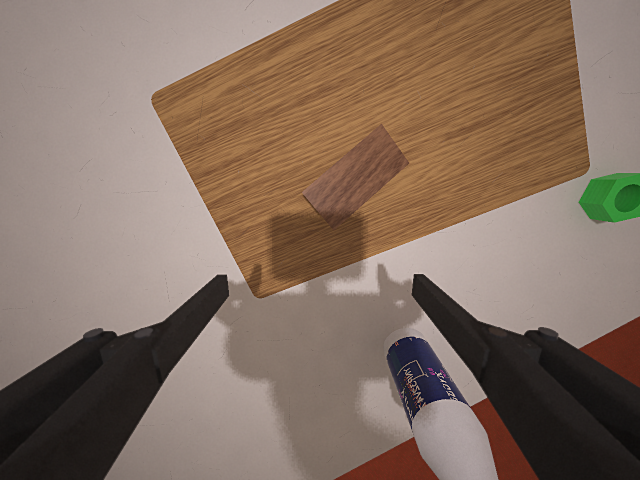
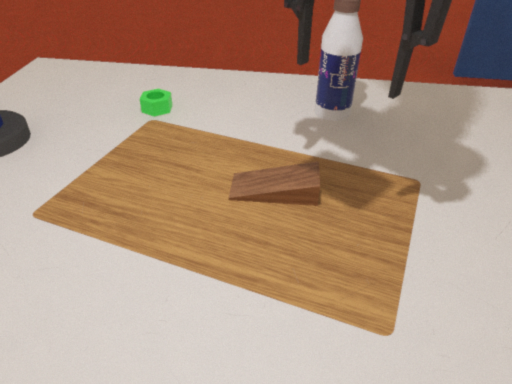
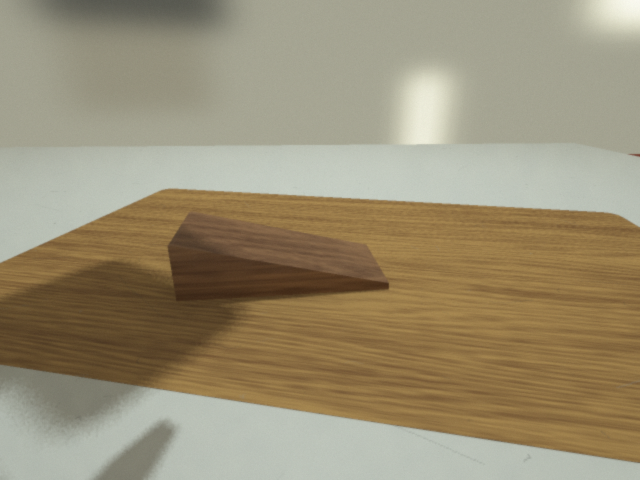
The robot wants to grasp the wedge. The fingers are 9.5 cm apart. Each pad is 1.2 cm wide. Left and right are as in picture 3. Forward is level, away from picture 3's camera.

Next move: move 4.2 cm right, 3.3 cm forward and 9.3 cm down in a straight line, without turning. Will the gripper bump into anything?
No
